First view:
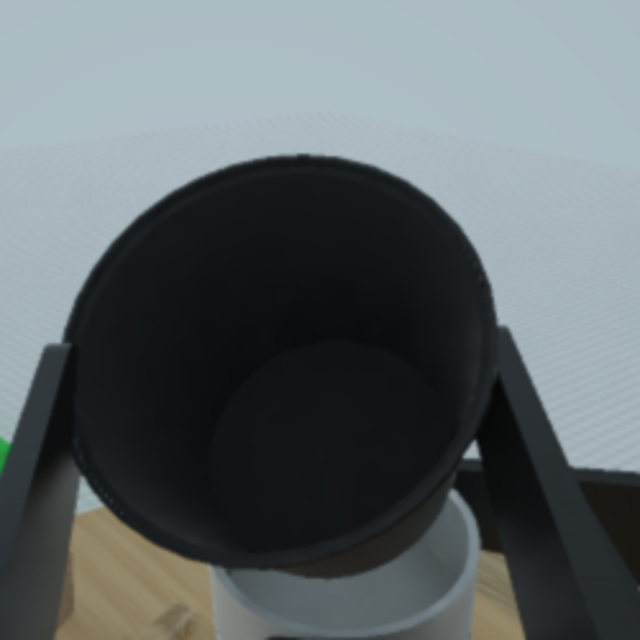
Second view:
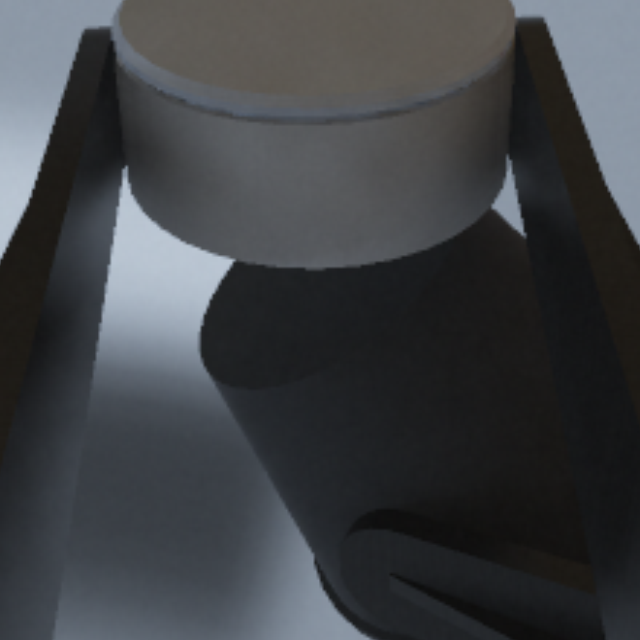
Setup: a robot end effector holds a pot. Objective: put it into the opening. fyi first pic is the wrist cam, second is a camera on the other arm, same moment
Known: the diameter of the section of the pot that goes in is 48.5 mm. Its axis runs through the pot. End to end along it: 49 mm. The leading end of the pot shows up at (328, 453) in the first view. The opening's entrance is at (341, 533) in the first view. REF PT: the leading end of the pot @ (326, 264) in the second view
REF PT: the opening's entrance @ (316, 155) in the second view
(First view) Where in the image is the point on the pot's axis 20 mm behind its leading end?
(306, 415)
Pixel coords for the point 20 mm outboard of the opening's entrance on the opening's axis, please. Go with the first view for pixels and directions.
(341, 457)
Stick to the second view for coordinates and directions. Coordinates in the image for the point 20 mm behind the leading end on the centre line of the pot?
(395, 350)
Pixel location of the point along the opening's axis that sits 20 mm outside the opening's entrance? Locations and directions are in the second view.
(318, 268)
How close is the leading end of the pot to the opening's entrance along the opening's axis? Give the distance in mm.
21 mm
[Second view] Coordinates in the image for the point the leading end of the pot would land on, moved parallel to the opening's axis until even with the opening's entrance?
(324, 147)
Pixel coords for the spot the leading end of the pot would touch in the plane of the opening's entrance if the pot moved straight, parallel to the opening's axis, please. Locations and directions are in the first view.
(328, 534)
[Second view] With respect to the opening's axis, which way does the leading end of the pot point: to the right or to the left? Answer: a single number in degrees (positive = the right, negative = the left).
-32
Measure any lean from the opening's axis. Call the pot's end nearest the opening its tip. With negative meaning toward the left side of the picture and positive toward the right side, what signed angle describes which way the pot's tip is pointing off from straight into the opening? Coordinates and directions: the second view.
-32°
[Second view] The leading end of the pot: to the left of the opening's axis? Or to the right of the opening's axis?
right
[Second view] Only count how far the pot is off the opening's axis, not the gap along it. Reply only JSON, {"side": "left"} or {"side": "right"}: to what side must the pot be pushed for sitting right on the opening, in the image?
{"side": "left"}
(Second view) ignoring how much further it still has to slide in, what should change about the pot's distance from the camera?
make it closer
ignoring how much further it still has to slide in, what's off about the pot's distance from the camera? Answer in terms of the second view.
it's too far
